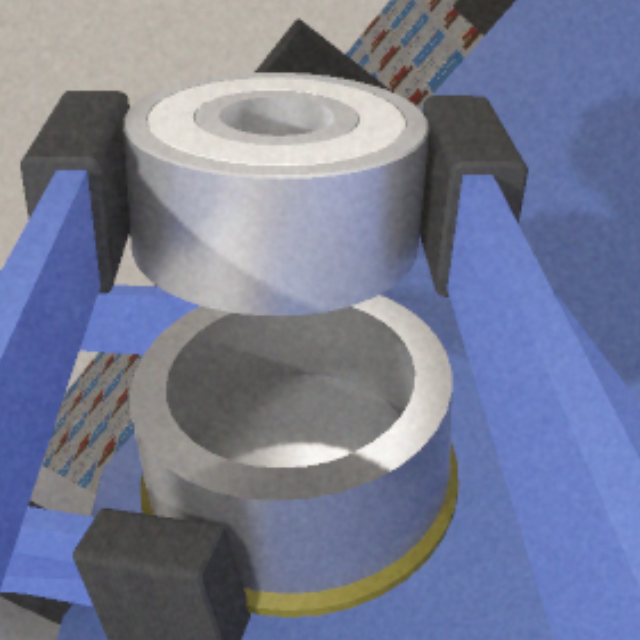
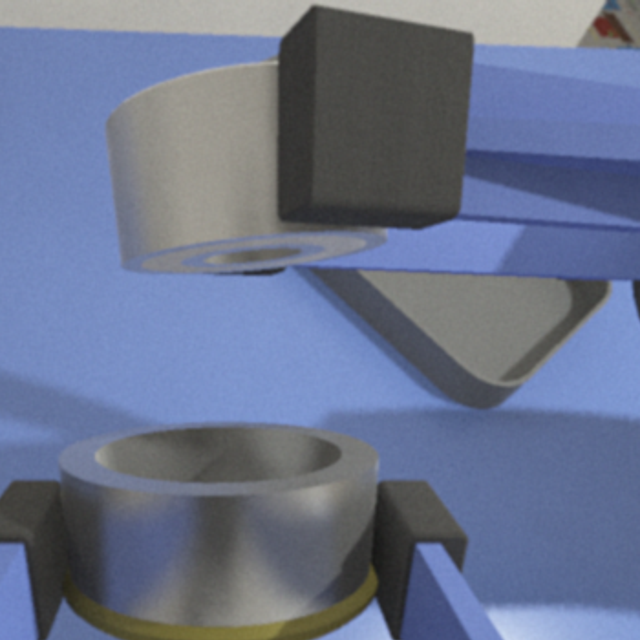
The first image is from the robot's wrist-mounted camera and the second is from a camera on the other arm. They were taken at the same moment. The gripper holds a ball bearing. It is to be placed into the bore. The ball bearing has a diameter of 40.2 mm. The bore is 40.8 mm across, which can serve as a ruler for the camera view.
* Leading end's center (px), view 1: (275, 236)
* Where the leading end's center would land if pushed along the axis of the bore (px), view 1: (289, 396)
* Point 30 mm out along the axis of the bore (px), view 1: (276, 213)
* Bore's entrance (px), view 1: (290, 371)
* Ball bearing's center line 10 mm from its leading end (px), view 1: (276, 171)

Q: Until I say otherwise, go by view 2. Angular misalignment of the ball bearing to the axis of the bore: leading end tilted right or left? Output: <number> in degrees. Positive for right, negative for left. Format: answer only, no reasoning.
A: 4
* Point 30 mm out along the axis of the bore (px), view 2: (216, 253)
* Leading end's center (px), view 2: (252, 256)
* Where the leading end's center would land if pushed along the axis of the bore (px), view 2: (250, 447)

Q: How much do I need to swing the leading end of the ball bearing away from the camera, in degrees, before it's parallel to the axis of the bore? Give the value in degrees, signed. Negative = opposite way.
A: 4

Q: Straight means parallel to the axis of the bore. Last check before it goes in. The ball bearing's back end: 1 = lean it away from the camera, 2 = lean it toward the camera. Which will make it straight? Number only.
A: 2

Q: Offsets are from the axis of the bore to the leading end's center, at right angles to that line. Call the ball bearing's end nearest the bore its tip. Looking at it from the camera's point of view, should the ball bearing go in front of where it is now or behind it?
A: front

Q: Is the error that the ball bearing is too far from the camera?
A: Yes

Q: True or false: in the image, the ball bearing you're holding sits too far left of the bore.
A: False
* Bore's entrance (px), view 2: (218, 450)
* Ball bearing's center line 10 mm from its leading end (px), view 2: (247, 183)

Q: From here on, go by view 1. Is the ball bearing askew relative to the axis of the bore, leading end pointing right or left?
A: Left
